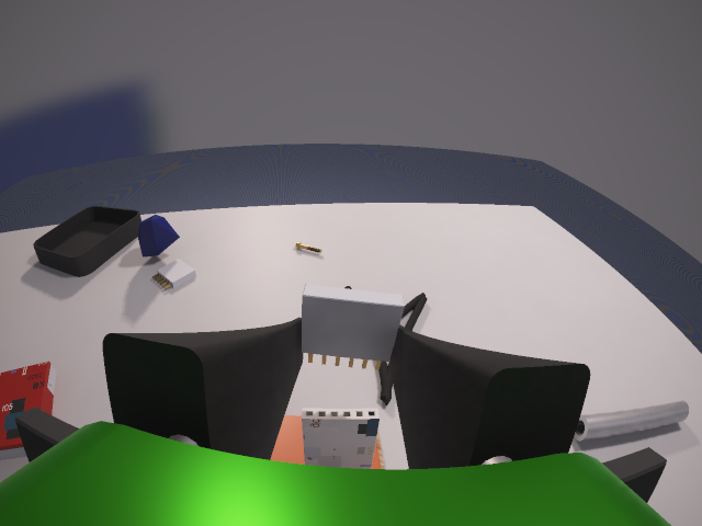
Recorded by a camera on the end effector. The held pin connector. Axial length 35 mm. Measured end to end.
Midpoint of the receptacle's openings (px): (340, 413)
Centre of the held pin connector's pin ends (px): (343, 365)
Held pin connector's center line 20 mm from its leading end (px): (349, 328)
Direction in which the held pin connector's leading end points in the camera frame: [-0.10, 0.83, 0.55]
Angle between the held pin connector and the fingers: 59.1°
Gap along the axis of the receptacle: 23 mm
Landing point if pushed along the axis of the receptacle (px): (341, 406)
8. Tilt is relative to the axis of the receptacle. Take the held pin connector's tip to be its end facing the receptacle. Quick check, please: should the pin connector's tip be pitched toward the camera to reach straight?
Yes
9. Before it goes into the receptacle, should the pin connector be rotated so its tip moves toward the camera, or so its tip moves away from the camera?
It should be rotated so its tip moves toward the camera.
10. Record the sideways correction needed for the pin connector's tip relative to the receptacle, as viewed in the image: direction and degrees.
Right, 3.3°
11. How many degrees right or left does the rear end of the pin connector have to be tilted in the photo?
3.3° left.
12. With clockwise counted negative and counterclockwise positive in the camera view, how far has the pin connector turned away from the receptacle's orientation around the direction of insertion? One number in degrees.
-5.1°
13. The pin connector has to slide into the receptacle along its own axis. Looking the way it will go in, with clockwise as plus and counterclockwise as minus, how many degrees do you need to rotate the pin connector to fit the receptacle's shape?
-5.1°
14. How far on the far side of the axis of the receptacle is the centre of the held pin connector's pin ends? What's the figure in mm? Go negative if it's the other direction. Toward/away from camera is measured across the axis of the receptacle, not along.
5
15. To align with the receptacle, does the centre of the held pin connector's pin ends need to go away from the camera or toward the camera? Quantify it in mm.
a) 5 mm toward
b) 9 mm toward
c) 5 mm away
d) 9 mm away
a
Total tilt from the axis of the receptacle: 12.7°
